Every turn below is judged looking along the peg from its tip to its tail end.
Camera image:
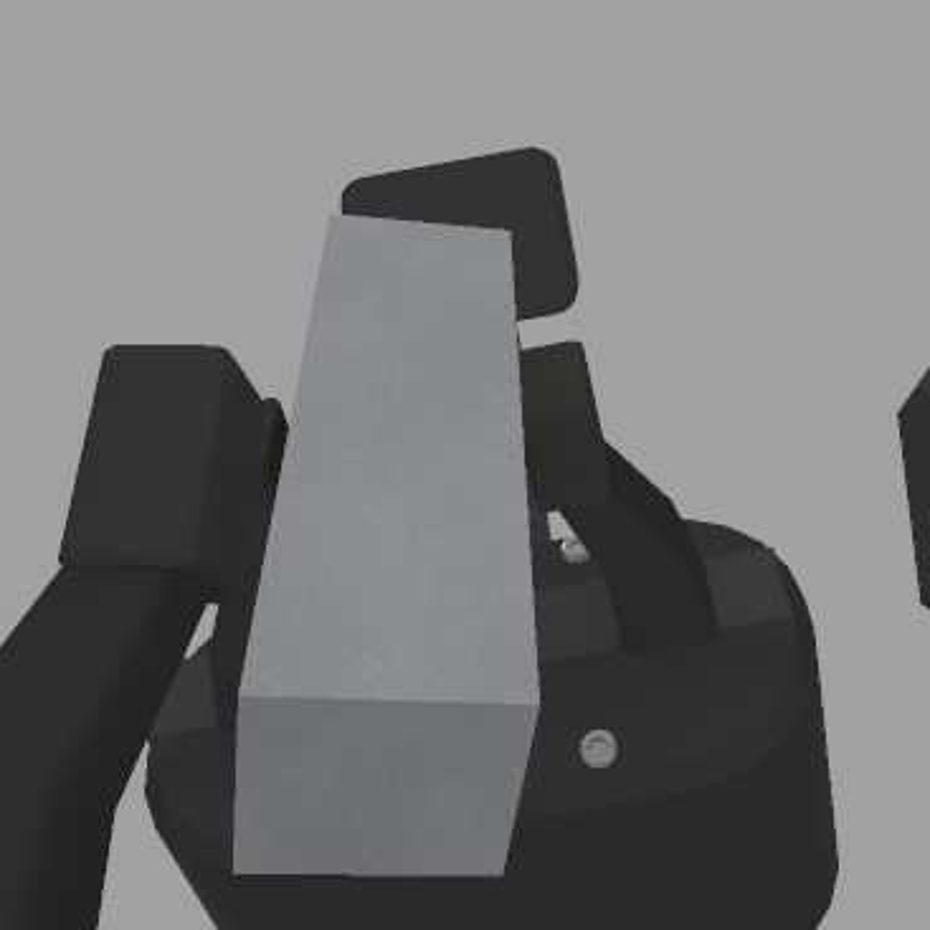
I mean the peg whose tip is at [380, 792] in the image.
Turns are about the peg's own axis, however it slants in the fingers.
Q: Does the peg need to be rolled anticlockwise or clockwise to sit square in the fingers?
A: Anticlockwise

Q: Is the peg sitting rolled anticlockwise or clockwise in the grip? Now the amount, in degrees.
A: 19° clockwise
